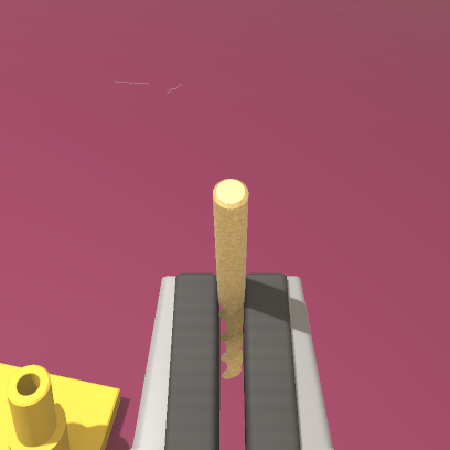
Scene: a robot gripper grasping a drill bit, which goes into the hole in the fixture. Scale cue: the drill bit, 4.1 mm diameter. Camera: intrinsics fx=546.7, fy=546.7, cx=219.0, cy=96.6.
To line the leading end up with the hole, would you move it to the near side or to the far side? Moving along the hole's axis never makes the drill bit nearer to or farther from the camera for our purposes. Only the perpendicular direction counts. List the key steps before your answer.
Leading end at x=231, y=372, hole at x=28, y=383
Gap along the axis ≈ 8.7 mm
Pushed straight in, it lands at x=227, y=396
Its miss has a component of 32.4 px to the near side
Scale that way ≈ 4.77 px/mm
Offset = 32.4 / 4.77 = 6.8 mm
Answer: Far side
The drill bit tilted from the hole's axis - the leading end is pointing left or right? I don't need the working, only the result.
Right
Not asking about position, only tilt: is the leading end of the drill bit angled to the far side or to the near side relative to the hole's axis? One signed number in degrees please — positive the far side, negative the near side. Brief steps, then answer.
Leading end at x=231, y=372
50 mm back along its center line: x=231, y=254
If it were straight, that would be at x=263, y=186
The difference has a component of 58.7 px to the near side
At about 5.33 px/mm, that's 58.7 / 5.33 = 11.0 mm
Its top leans asin(11.0 / 50) = 13° that way, so its leading end points to the far side
Answer: 13
